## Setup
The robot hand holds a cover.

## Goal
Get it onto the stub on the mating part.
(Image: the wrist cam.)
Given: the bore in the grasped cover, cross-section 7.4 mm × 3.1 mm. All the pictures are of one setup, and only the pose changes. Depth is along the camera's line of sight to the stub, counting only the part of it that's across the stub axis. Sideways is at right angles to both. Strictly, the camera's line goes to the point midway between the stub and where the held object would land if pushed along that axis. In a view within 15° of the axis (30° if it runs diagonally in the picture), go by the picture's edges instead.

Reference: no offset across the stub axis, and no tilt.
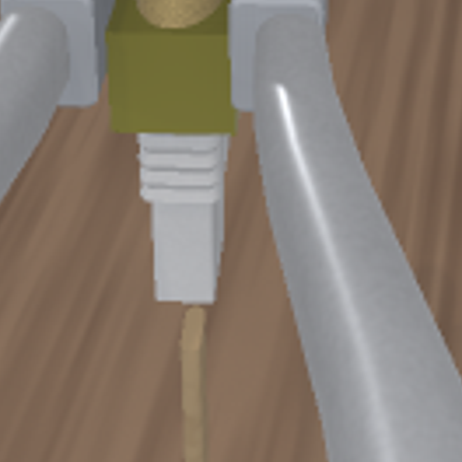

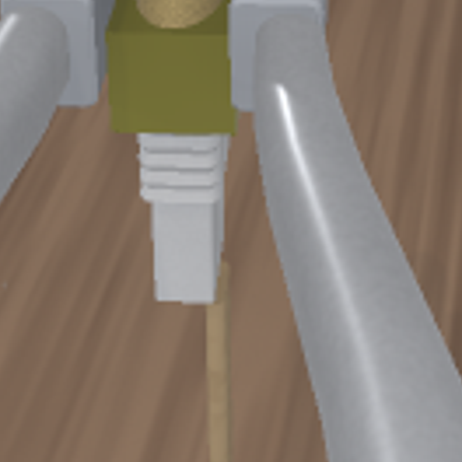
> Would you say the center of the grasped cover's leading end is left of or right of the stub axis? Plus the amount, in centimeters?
0.32 cm left
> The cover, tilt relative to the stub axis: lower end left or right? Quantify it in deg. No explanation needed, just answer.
0°
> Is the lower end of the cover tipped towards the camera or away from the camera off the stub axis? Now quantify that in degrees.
0°
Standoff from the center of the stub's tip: 0.25 cm

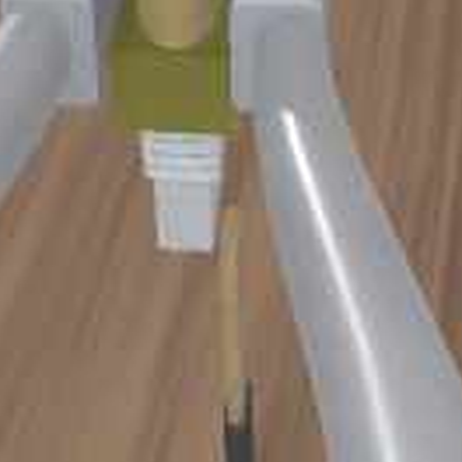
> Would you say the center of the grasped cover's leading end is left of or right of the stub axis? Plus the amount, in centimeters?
0.51 cm left
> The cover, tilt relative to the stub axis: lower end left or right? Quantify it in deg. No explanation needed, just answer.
1° left
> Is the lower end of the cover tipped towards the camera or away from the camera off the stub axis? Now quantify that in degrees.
5° away
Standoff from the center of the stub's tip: 0.41 cm

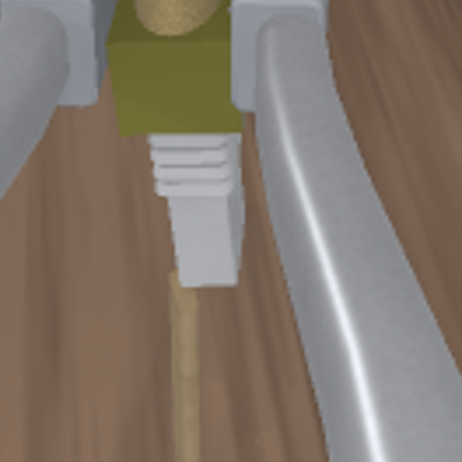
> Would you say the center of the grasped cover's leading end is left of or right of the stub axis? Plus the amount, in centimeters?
0.39 cm right
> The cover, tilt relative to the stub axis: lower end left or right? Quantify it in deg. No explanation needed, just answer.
5° right
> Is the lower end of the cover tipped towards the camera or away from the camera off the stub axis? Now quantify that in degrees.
2° away
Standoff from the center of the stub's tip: 0.40 cm

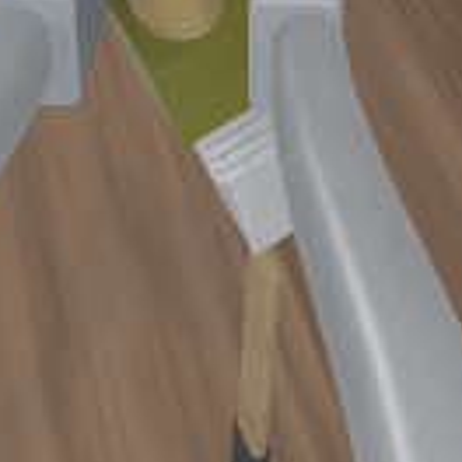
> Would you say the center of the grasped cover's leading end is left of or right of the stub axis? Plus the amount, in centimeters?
0.10 cm left
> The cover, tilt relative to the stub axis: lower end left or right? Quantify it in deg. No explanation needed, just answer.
16° right
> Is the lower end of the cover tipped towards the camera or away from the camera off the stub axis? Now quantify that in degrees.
6° away
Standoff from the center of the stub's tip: 1.17 cm

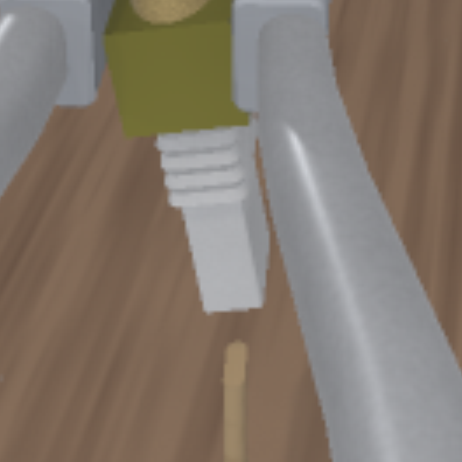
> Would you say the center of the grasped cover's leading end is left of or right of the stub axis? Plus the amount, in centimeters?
0.05 cm right
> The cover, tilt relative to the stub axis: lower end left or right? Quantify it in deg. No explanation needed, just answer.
9° right
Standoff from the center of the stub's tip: 0.99 cm

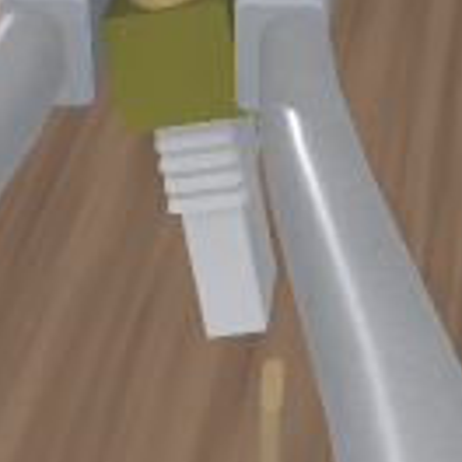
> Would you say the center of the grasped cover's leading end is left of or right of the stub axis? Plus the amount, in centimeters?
0.33 cm left
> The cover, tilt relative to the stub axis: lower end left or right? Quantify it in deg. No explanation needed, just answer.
10° right
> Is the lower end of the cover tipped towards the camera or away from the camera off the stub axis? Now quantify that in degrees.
14° towards
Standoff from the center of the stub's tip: 0.89 cm

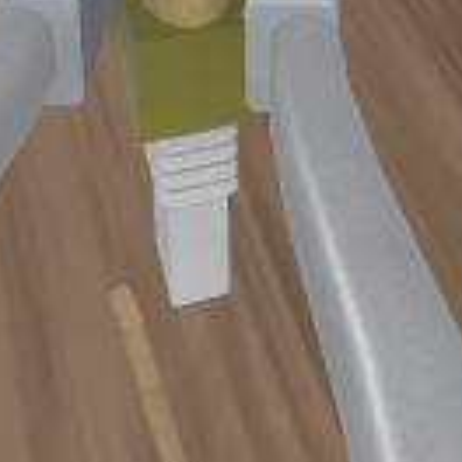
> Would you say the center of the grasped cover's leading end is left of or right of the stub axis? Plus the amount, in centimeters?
0.89 cm right
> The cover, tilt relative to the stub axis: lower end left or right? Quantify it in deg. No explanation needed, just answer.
10° left
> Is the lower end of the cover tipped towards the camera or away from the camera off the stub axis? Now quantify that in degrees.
2° towards
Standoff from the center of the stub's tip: 0.09 cm
